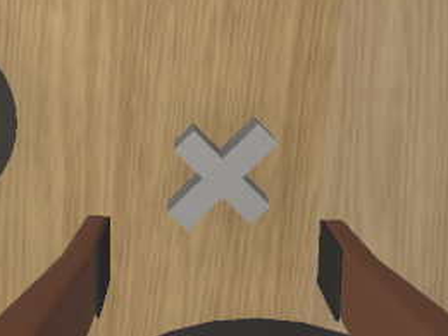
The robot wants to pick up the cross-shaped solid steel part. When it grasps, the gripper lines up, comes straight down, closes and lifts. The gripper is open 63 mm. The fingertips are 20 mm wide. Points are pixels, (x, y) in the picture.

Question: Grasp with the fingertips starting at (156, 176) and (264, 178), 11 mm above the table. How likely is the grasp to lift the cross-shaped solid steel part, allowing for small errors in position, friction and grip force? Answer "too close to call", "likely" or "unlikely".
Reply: too close to call
